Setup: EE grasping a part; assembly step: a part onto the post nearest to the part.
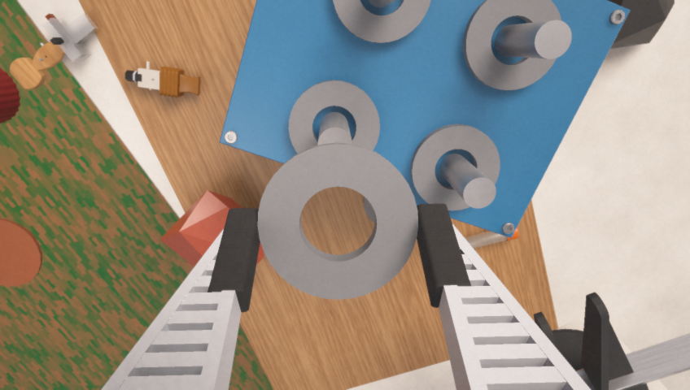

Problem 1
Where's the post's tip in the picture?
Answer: (335, 144)

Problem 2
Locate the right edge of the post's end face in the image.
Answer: (352, 144)

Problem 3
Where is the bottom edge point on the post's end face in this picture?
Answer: (335, 161)

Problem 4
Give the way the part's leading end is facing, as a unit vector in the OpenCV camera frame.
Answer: [-0.01, -0.20, 0.98]

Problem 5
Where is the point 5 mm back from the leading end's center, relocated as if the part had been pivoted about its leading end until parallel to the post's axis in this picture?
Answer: (338, 225)

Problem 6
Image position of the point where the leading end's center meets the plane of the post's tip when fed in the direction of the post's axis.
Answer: (335, 167)

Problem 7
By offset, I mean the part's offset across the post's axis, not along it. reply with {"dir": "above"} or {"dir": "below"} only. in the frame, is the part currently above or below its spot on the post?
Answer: {"dir": "below"}

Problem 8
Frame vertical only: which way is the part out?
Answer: Toward the bottom

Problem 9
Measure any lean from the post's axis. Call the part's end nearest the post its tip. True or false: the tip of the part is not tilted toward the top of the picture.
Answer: True

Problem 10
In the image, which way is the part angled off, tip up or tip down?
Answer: Tip down
